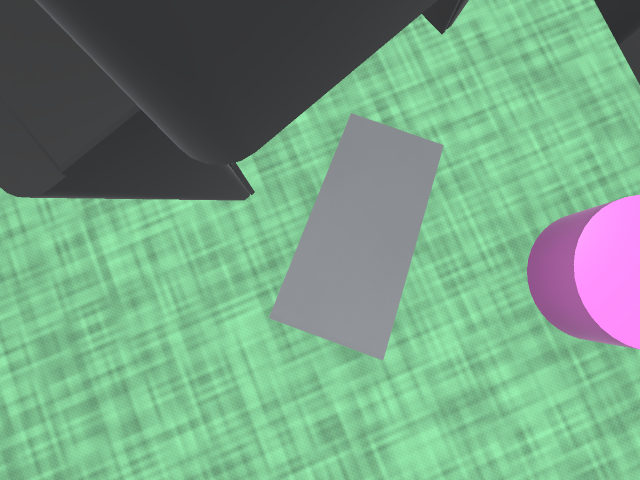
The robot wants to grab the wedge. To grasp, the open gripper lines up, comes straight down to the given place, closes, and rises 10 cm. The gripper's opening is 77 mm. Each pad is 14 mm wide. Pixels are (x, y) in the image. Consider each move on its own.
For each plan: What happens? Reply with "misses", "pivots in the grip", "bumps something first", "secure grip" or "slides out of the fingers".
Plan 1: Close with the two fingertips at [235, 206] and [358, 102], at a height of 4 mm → slides out of the fingers
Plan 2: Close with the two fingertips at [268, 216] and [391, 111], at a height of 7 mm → slides out of the fingers
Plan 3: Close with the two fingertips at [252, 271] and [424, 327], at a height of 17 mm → secure grip
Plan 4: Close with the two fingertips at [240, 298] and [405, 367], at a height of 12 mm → secure grip
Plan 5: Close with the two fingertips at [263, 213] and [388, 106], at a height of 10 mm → slides out of the fingers
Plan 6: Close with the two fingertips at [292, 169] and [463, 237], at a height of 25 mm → misses
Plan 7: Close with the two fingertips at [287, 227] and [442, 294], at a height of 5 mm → secure grip
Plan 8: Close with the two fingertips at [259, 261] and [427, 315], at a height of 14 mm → secure grip
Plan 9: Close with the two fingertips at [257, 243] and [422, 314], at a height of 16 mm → secure grip
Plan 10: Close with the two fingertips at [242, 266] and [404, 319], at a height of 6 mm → secure grip
